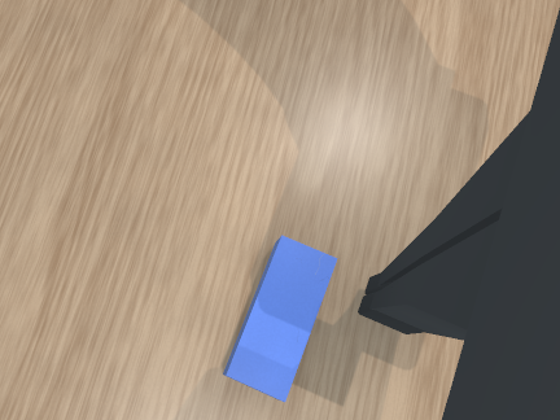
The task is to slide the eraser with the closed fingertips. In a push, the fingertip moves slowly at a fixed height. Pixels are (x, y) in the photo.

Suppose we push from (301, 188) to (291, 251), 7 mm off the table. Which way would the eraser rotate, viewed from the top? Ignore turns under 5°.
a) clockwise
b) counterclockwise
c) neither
c
